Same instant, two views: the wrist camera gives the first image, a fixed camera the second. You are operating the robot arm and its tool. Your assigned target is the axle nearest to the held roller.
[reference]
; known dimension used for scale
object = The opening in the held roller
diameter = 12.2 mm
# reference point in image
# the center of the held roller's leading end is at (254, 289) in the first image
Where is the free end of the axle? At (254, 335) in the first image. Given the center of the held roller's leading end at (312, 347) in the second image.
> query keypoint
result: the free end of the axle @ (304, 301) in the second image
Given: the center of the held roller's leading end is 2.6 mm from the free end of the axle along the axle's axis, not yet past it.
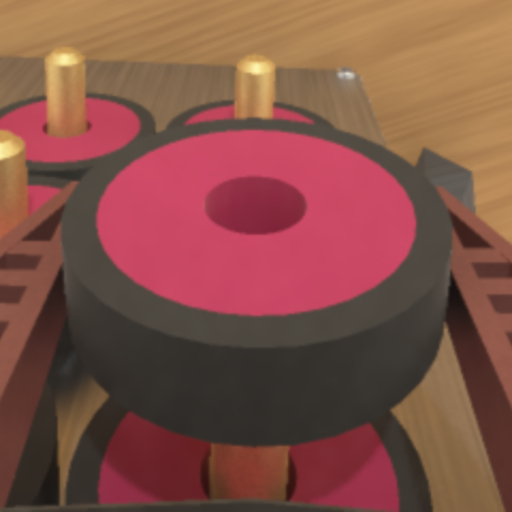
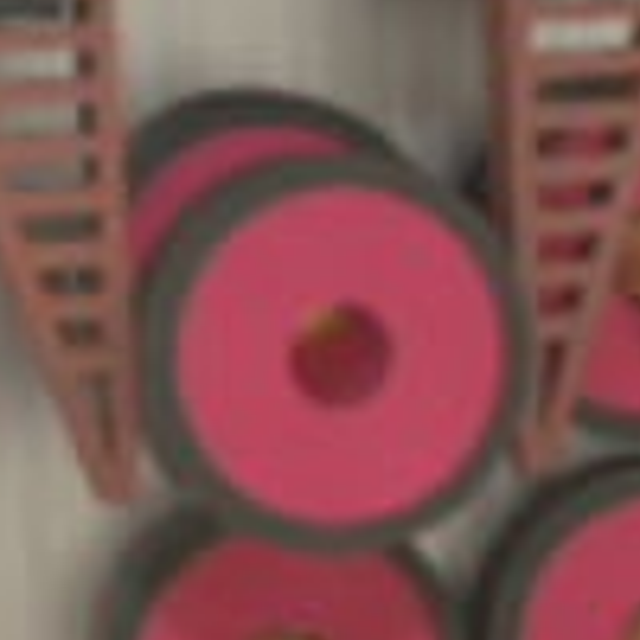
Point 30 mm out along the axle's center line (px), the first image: (266, 99)
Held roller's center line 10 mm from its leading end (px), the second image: (334, 354)
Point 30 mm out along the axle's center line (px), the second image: (364, 330)
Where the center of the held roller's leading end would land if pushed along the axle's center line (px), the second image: (307, 344)
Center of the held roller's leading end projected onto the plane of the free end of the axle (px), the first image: (253, 307)

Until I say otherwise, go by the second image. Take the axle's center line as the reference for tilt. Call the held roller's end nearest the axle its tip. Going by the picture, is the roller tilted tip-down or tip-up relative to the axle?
tip-down

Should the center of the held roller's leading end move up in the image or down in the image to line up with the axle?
Up

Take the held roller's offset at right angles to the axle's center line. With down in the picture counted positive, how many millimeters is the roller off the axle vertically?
4.9 mm

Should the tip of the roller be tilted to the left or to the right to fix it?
The tip should be tilted to the right.

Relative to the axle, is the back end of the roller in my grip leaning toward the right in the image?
Yes
